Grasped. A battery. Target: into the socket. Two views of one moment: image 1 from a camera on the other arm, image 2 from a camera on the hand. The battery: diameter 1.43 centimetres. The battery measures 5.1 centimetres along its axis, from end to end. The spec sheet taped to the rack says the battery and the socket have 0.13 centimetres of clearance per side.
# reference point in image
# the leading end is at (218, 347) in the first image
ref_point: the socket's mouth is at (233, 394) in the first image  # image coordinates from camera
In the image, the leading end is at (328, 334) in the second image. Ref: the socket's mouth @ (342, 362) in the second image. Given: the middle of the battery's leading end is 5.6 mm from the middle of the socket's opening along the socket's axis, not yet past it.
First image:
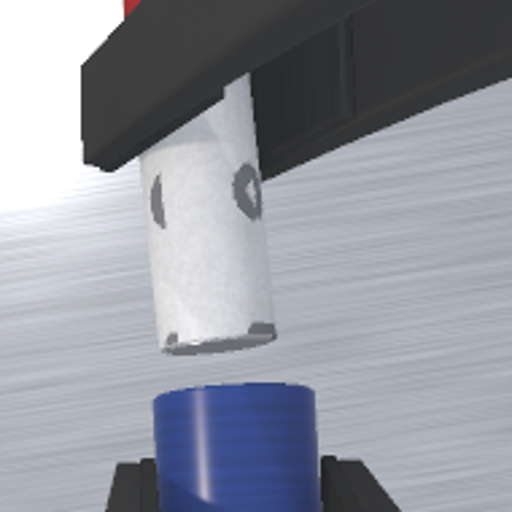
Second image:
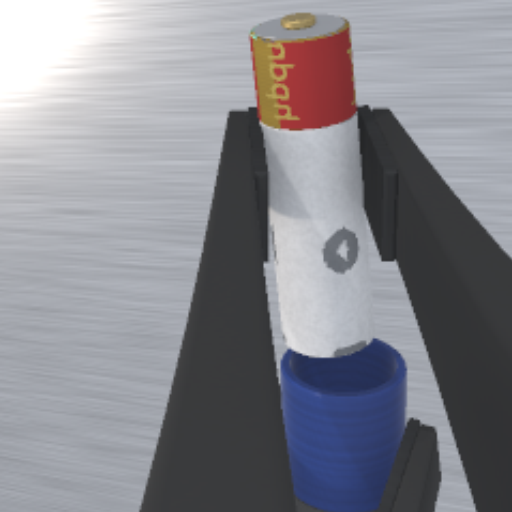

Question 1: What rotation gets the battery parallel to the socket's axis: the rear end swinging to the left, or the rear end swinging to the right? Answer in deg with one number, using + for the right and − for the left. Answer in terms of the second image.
+4
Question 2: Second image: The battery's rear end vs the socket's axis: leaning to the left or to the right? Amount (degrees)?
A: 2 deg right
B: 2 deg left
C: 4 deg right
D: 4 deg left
D
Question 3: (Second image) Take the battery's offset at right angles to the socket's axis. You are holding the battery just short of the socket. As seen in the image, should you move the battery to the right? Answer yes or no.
Yes
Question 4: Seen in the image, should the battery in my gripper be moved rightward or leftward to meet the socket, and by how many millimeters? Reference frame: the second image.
Rightward, 2.1 mm
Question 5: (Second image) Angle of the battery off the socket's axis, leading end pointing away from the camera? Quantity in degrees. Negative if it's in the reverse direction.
+1
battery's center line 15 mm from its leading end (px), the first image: (205, 224)
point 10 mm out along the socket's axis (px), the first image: (228, 313)
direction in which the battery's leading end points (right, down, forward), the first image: [0.10, 0.99, -0.04]
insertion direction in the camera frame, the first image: [0.04, 1.00, -0.08]
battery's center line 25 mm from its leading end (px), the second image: (314, 187)
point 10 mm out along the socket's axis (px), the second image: (342, 305)
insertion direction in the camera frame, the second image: [0.06, 0.96, 0.29]
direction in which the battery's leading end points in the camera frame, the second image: [0.13, 0.95, 0.29]
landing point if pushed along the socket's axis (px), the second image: (329, 366)
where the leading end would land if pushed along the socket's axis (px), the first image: (221, 392)
